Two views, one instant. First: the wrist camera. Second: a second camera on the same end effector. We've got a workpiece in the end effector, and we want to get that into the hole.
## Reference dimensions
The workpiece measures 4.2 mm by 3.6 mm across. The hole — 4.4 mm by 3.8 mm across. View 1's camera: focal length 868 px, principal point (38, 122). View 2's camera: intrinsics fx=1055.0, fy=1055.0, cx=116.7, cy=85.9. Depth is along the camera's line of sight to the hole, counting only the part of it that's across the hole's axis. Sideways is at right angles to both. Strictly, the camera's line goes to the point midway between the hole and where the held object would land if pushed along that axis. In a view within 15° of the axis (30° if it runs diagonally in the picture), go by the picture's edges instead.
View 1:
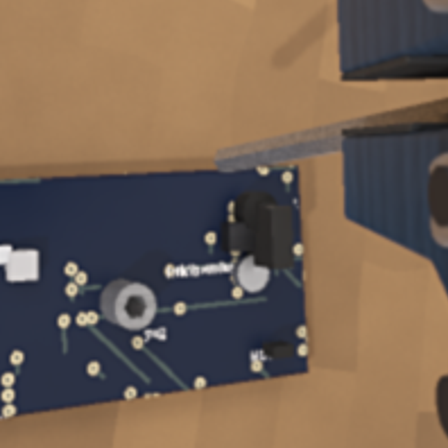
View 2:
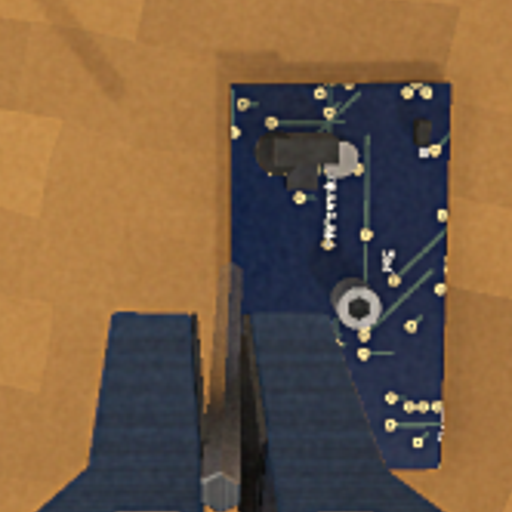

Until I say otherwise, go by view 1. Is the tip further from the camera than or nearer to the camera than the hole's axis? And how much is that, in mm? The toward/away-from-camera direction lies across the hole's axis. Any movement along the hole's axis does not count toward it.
5 mm further
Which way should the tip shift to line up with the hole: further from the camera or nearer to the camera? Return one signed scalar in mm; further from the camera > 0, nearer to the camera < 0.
-5
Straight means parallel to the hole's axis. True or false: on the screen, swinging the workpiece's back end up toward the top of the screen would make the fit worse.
True
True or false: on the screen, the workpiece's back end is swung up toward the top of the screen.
True
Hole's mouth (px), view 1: (135, 306)
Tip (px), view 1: (223, 160)
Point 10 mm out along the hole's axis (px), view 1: (164, 316)
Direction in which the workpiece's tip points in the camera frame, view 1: [-0.36, 0.15, 0.92]
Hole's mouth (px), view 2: (359, 308)
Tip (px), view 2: (230, 273)
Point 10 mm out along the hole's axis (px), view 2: (372, 328)
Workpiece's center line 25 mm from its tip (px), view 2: (228, 321)
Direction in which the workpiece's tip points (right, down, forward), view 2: [0.12, -0.10, 0.99]
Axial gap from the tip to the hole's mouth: 13 mm
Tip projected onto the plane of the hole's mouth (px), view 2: (223, 252)
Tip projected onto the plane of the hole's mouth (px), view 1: (184, 160)
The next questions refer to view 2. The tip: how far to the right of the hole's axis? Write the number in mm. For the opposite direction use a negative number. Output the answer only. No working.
-17
